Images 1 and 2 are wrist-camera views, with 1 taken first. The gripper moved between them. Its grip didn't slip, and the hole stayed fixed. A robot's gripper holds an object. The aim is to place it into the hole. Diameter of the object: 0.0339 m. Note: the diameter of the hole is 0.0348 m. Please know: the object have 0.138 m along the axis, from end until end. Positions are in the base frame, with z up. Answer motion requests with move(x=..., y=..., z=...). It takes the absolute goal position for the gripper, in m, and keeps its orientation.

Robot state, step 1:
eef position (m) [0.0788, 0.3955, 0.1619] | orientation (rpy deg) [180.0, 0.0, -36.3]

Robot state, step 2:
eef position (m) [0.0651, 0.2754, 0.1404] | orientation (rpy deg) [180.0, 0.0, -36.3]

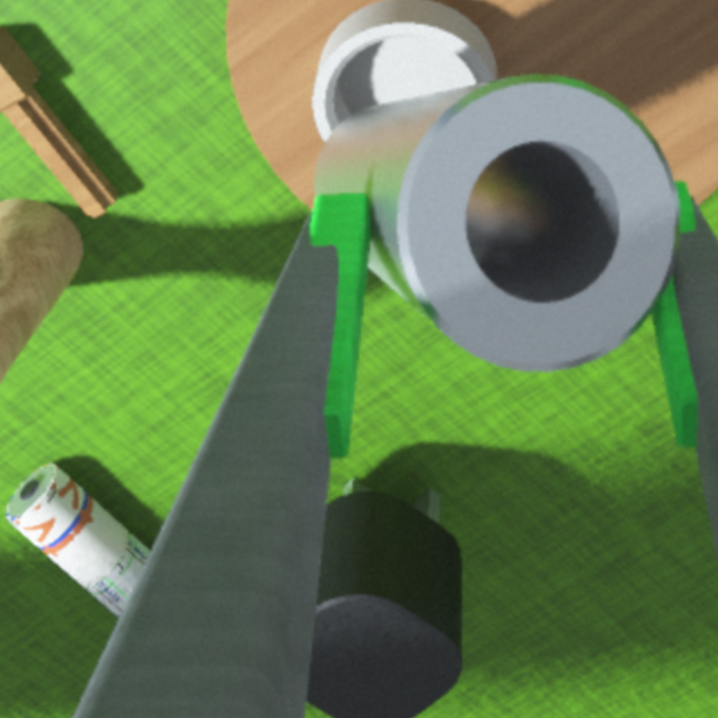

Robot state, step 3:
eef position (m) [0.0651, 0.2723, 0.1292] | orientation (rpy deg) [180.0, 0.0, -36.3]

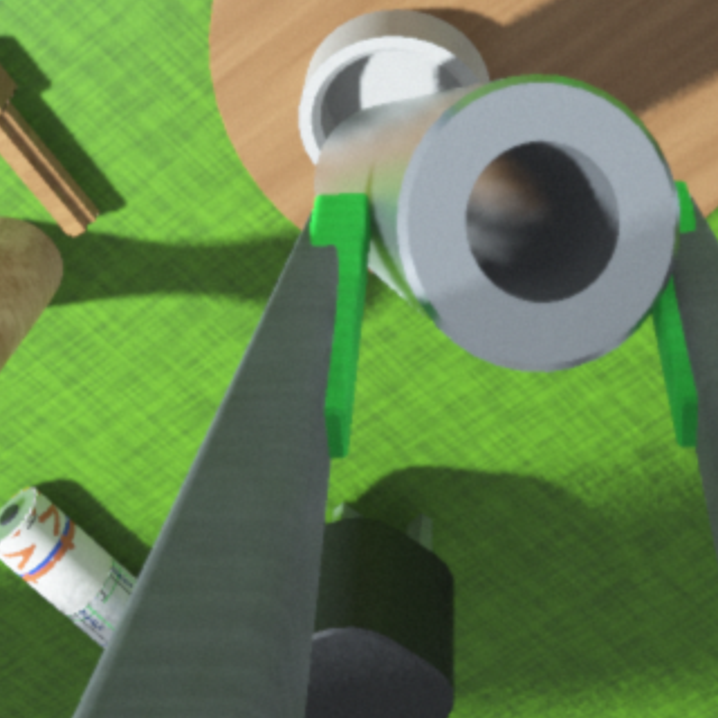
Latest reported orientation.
[180.0, 0.0, -36.3]

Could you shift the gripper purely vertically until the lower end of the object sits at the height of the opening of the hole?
move(x=0.0651, y=0.2723, z=0.1114)

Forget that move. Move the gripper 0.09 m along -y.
move(x=0.0651, y=0.1823, z=0.1292)
